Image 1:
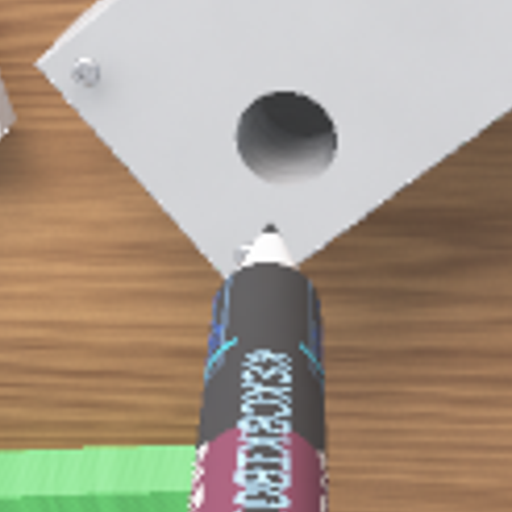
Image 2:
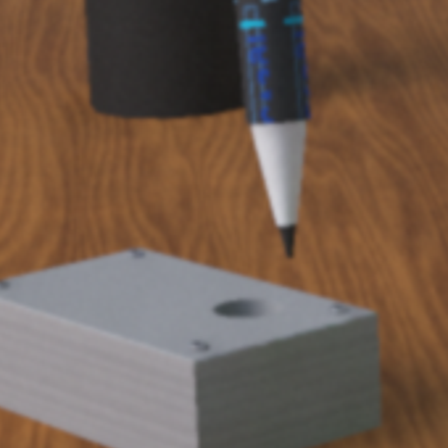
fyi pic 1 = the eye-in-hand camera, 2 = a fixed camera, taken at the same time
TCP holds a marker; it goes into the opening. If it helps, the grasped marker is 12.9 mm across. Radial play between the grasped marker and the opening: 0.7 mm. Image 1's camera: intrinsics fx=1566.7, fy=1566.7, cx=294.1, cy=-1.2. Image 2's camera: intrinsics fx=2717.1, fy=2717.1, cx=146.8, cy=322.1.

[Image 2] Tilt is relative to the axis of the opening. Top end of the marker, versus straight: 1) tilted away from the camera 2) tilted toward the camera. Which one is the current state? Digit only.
1
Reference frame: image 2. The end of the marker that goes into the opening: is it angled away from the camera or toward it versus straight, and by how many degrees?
Toward the camera, 8°
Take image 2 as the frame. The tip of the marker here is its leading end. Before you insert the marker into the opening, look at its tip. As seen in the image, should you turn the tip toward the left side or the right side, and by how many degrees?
The left side, 3 degrees
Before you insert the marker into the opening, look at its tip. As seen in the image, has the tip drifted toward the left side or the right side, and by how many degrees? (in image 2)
The right side, 3 degrees
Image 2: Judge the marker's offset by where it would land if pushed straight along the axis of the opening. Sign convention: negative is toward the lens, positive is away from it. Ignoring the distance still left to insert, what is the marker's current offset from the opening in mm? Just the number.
-1
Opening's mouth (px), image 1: (286, 139)
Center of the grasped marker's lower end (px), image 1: (270, 227)
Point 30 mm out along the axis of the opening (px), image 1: (251, 227)
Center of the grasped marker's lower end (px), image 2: (290, 257)
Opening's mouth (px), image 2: (247, 308)
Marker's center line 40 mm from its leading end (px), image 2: (273, 57)
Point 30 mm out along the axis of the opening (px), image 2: (241, 162)
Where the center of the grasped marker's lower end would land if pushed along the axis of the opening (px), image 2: (291, 307)
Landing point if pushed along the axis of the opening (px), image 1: (281, 197)
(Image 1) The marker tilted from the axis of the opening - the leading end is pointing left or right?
Left
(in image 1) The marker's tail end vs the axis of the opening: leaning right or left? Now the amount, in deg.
Right, 6°
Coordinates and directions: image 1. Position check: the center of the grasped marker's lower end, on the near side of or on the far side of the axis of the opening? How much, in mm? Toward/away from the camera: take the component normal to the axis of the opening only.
Far side, 9 mm
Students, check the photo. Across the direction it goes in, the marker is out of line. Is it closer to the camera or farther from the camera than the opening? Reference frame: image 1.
Farther
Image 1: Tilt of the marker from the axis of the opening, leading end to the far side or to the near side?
Far side
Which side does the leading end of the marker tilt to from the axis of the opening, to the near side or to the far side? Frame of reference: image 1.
Far side
